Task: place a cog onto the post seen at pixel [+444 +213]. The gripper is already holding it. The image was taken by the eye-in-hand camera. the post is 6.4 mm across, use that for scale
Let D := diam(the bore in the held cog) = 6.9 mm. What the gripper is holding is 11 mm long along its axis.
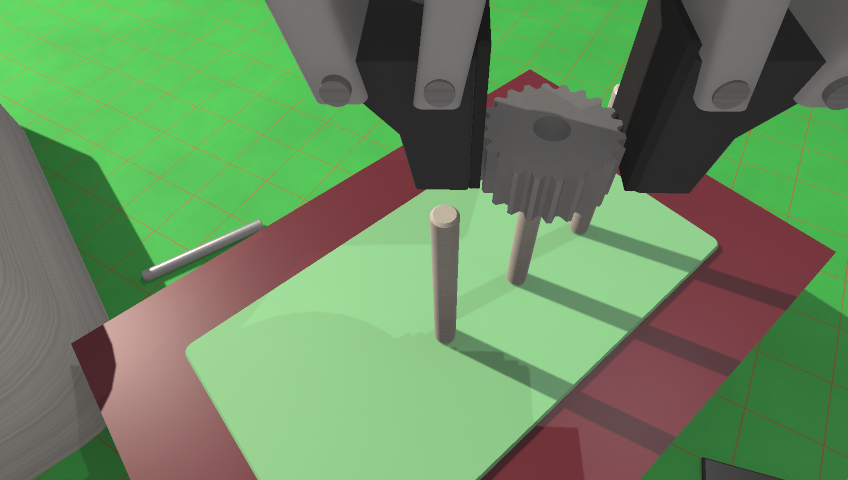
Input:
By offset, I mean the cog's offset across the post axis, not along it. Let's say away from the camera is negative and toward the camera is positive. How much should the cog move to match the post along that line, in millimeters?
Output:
+6.6 mm
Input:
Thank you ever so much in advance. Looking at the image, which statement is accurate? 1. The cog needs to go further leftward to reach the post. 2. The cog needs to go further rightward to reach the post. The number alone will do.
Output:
1
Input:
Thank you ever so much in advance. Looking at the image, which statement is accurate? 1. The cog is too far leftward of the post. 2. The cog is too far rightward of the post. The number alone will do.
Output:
2
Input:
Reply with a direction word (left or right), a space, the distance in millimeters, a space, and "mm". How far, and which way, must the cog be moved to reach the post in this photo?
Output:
left 18.9 mm
